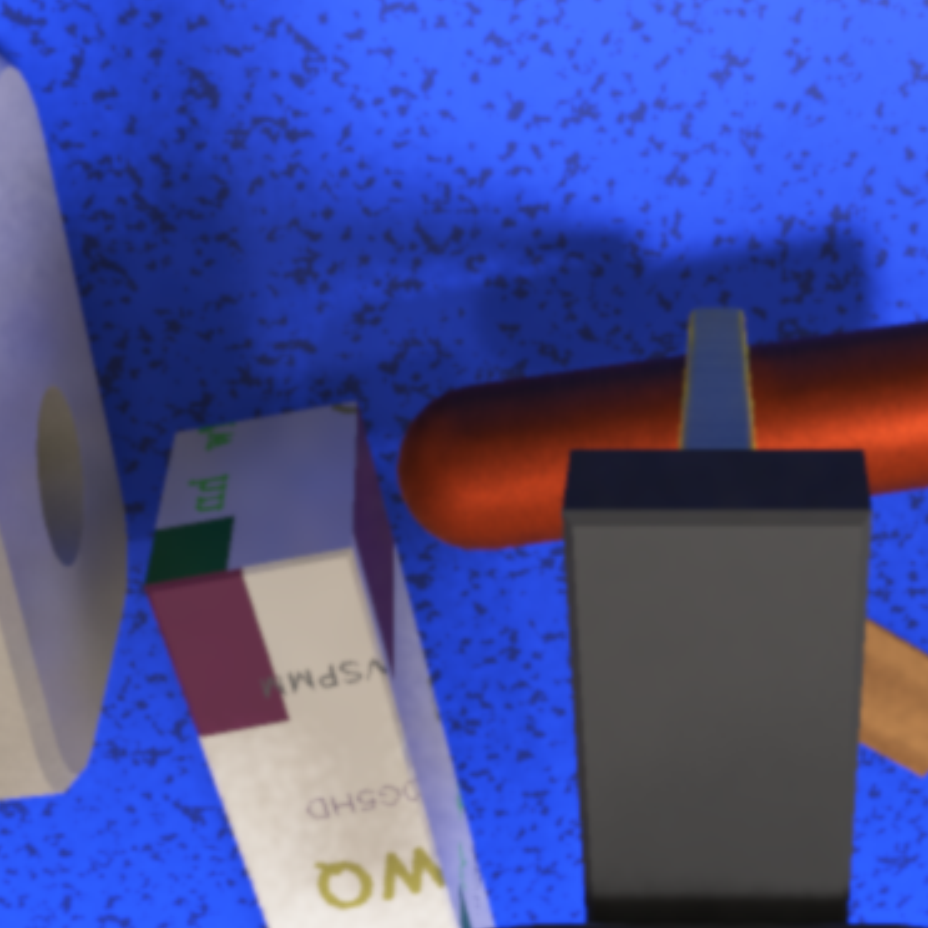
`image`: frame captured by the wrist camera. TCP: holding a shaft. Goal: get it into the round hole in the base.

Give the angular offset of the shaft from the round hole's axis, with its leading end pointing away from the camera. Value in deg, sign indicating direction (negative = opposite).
7

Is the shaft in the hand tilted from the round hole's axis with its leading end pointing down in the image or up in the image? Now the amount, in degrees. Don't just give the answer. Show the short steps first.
Leading end at [400, 479]
50 mm back along its center line: [862, 413]
If it were straight, that would be at [856, 439]
The difference has a component of 25.9 px up in the image
At about 9.16 px/mm, that's 25.9 / 9.16 = 2.8 mm
Its back end leans asin(2.8 / 50) = 3° that way, so its leading end points down in the image
Final answer: Down, 3°

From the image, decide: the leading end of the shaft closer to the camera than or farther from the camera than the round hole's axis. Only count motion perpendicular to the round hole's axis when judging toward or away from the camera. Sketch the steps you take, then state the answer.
Leading end at [400, 479], round hole at [61, 476]
Gap along the axis ≈ 34.1 mm
Pushed straight in, it lands at [68, 507]
Its miss has a component of 4.7 px farther from the camera
Scale that way ≈ 2.37 px/mm
Offset = 4.7 / 2.37 = 2.0 mm
Final answer: Farther

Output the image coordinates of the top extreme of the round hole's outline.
[53, 385]

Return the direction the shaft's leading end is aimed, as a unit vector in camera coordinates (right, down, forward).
[-0.99, 0.14, -0.01]

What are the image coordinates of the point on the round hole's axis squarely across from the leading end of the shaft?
[397, 447]

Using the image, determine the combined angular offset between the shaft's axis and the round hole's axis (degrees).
8°
